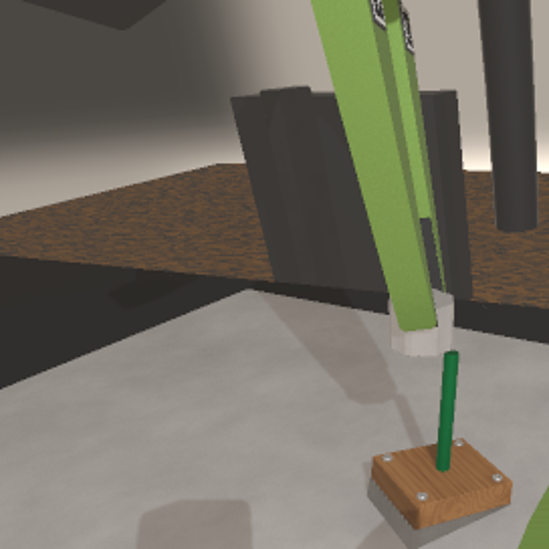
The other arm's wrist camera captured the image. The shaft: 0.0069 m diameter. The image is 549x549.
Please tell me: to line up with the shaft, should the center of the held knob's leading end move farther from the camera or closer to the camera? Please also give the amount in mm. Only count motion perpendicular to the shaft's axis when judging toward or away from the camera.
Unclear from this view: somewhere between 2.0 mm closer and 10.0 mm farther. A closer look or another angle would help.
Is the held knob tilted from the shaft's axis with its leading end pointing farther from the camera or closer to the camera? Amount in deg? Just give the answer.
3.9° farther
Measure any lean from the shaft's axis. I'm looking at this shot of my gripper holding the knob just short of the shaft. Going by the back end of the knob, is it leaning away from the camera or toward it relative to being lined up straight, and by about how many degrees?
Toward the camera, 3.9°
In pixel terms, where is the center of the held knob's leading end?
(421, 344)
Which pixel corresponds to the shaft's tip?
(451, 352)
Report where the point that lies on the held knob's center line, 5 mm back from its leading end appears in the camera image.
(421, 333)
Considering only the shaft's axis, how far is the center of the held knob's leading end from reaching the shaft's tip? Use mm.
3.0 mm
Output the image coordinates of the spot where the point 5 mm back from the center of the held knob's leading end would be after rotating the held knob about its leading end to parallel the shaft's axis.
(421, 333)
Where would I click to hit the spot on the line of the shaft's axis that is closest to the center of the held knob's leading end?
(452, 346)
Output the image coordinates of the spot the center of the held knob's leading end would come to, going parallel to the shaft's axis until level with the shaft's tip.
(421, 350)
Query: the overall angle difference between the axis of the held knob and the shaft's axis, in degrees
4.6
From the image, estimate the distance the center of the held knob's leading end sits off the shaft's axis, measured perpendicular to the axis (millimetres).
13.6
